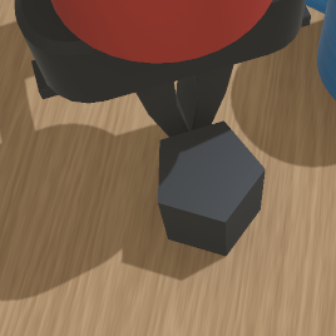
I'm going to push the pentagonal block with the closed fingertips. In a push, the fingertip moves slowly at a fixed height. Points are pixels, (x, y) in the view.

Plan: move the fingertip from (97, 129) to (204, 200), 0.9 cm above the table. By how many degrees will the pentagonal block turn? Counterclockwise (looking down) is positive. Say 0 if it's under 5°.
0
